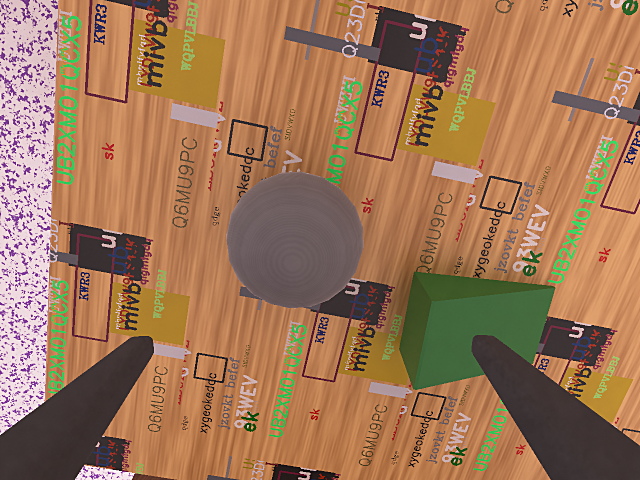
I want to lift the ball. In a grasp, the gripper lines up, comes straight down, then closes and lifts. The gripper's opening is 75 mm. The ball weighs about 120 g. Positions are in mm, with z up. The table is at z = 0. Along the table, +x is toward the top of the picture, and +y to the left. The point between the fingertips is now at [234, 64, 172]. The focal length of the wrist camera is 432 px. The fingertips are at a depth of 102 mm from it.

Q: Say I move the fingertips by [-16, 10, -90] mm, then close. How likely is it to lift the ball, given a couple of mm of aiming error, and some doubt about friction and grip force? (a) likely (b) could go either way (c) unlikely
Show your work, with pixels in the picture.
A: Open fingertips: [208, 270] and [376, 269]
Their height above the table: 81 mm
Way in: clear.
Between the pads: nothing. They close 8 mm short of it.
Answer: c
